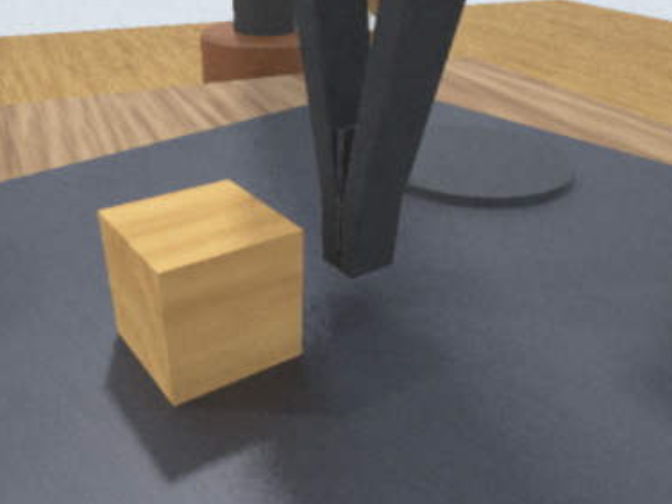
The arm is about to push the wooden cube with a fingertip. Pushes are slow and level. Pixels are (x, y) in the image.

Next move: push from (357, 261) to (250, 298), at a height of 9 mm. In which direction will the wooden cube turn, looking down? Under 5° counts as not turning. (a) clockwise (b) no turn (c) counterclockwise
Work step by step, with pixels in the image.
In the image, it goes mostly left.
The center of mass is at (203, 284). Projected to the push's height, it's at (205, 314).
The push's line passes through the center of mass.
Pushing left, through the center of mass, slides it with almost no turn.
Answer: b
